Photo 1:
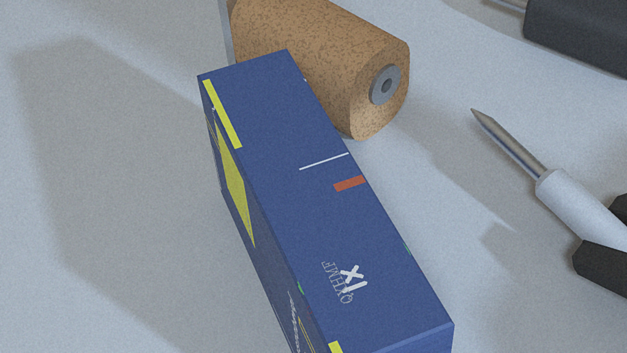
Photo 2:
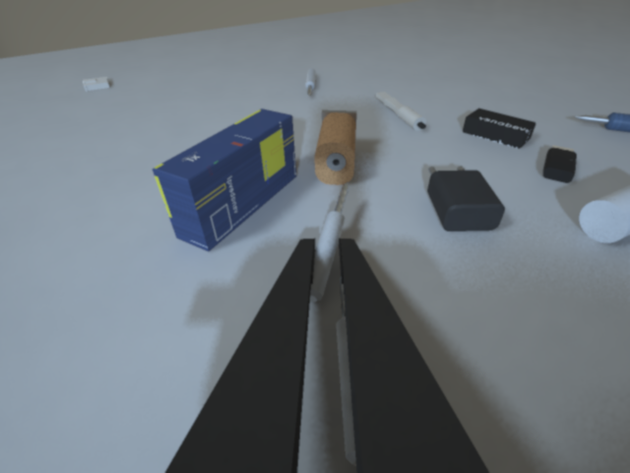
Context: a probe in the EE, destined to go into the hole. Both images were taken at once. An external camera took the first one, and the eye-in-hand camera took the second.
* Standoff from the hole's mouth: 23.2 mm
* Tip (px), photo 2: [347, 182]
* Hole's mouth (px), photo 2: [336, 162]
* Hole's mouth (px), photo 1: [386, 85]
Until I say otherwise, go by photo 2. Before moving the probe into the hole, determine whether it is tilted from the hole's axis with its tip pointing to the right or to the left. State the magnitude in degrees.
Right, 8 degrees
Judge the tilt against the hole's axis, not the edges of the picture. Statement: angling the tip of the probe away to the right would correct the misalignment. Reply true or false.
false
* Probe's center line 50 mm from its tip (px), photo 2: [326, 247]
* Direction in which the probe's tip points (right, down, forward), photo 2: [0.24, -0.72, 0.65]
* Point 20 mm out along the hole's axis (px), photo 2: [333, 178]
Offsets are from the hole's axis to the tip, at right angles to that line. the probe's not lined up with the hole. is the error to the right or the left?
to the right
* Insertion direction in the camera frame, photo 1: [-0.72, -0.50, 0.49]
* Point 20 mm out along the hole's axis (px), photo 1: [443, 118]
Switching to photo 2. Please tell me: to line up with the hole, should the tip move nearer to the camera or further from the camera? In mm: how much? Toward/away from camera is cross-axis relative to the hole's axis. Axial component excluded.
Further, 0.5 mm
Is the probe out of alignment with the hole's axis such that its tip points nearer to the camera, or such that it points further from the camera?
Nearer
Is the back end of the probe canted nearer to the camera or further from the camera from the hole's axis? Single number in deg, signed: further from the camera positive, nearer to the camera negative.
9
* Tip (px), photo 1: [471, 108]
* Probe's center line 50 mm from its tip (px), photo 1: [610, 238]
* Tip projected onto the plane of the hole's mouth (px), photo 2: [348, 162]
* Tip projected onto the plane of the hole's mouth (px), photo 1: [405, 71]
